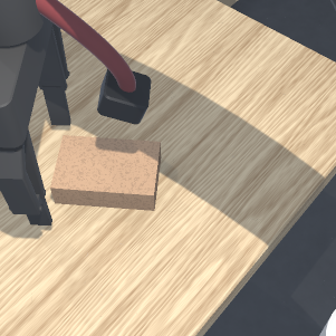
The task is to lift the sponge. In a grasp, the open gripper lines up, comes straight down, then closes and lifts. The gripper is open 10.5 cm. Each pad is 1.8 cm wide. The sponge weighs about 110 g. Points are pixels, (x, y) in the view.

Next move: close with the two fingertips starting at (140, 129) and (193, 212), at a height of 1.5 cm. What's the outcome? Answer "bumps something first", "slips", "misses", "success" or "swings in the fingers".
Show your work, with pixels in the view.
Way in: clear.
The fingers overlap it by 1.0 cm from their tips.
They meet a corner or a slope.
That's too steep for friction to hold.
Answer: slips
